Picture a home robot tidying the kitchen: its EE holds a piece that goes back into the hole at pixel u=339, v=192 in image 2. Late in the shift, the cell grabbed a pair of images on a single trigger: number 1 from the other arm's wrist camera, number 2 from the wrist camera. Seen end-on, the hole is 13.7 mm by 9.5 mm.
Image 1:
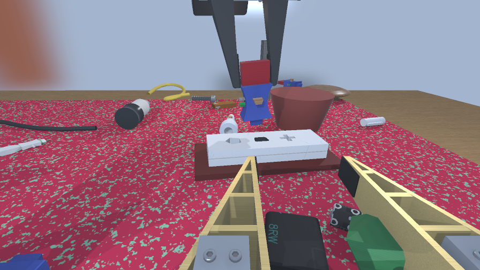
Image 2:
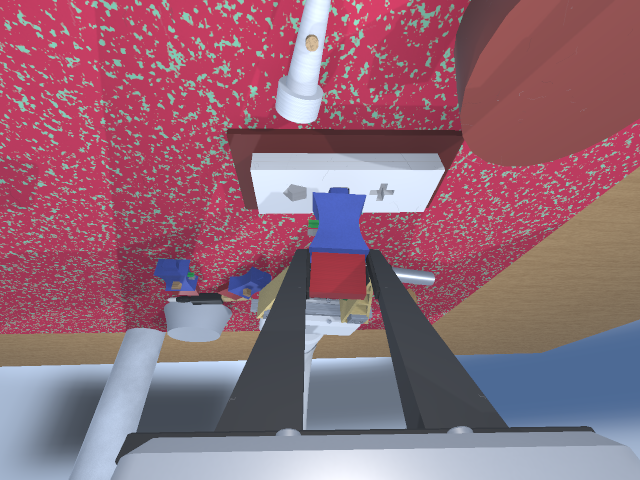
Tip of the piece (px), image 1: x=255, y=123
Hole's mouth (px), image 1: x=261, y=139
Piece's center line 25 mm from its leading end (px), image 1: x=255, y=99
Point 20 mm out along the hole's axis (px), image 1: x=262, y=119
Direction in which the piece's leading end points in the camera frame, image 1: [0.05, 0.88, 0.48]
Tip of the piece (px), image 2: x=338, y=192
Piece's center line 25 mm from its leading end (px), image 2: x=338, y=230
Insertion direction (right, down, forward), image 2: [-0.05, -0.81, 0.58]
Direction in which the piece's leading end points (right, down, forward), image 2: [0.04, -0.86, 0.50]
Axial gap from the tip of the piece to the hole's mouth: 11.6 mm
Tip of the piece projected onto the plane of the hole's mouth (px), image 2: x=336, y=177
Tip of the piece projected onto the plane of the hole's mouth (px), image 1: x=255, y=134
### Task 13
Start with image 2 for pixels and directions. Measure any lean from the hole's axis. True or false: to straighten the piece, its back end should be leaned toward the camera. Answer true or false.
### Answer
true
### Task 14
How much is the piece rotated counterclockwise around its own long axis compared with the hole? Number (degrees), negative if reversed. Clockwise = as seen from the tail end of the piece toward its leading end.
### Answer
+1
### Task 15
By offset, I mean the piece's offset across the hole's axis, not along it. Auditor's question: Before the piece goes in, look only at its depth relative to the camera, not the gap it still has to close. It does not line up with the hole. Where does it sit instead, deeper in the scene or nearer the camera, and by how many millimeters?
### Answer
Nearer the camera, 12.4 mm
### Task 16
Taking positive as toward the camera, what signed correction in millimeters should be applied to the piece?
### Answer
-12.4 mm
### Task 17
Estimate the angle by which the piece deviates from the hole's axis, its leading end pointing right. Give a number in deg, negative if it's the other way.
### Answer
+6
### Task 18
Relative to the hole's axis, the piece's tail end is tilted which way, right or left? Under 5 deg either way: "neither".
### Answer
Left
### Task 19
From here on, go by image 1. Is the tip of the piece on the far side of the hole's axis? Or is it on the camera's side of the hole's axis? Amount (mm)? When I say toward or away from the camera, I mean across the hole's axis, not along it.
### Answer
10.9 mm to the far side
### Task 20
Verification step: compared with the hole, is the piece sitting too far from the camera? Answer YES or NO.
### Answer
YES
